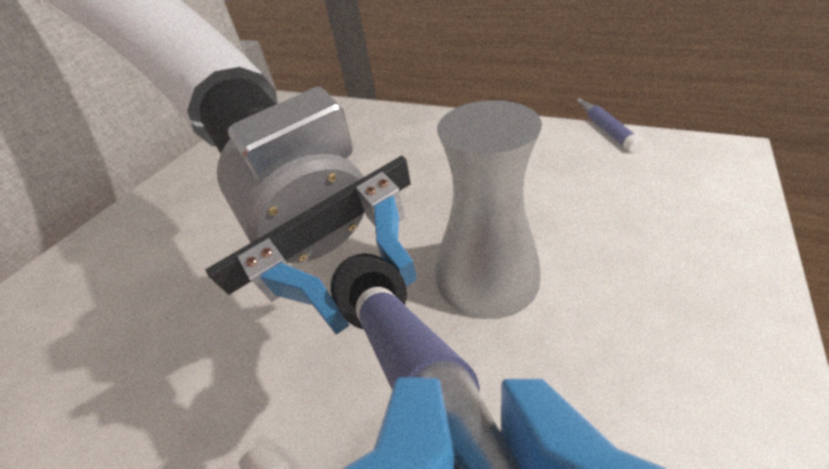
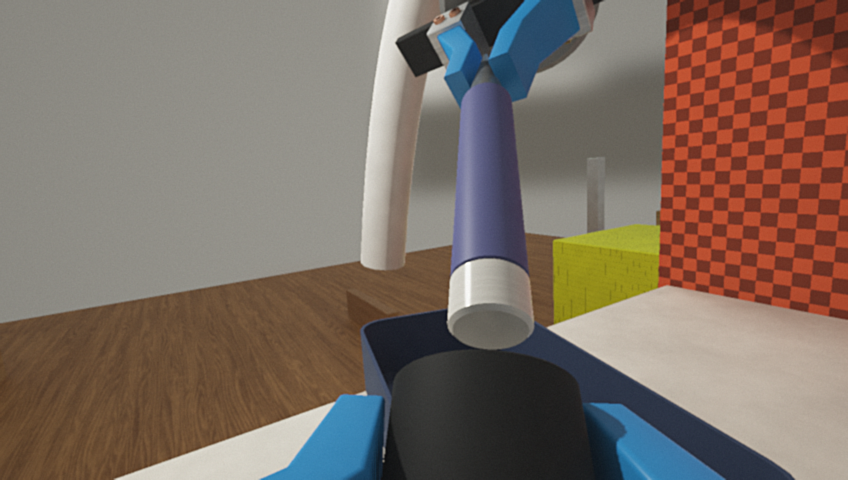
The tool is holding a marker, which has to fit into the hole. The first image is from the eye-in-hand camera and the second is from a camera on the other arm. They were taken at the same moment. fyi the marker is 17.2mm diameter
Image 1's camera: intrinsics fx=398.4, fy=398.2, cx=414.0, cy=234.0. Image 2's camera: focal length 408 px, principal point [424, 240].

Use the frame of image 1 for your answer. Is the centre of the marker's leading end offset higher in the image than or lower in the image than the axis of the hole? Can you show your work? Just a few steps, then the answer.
Leading end at [376, 307], hole at [372, 295]
Gap along the axis ≈ 12.8 mm
Pushed straight in, it lands at [372, 302]
Its miss has a component of 6.5 px toward the bottom of the picture
Scale that way ≈ 2.23 px/mm
Offset = 6.5 / 2.23 = 2.9 mm
Answer: Lower
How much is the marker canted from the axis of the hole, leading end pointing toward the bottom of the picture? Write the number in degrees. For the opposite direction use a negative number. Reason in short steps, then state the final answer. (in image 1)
Leading end at [376, 307]
50 mm back along its center line: [402, 343]
If it were straight, that would be at [402, 338]
The difference has a component of 4.5 px toward the bottom of the picture
At about 3.38 px/mm, that's 4.5 / 3.38 = 1.3 mm
Its rear end leans asin(1.3 / 50) = 1° that way, so its leading end points toward the top of the picture
Answer: -1
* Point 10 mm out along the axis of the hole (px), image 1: [376, 299]
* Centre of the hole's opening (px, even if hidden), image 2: [483, 389]
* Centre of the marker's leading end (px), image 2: [490, 331]
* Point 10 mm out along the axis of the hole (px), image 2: [483, 337]
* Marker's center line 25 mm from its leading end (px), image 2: [488, 239]
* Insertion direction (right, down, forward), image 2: [-0.08, 0.75, -0.65]
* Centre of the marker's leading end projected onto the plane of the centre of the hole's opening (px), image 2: [492, 395]
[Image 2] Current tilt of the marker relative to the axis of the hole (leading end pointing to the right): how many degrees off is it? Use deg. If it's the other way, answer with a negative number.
-1
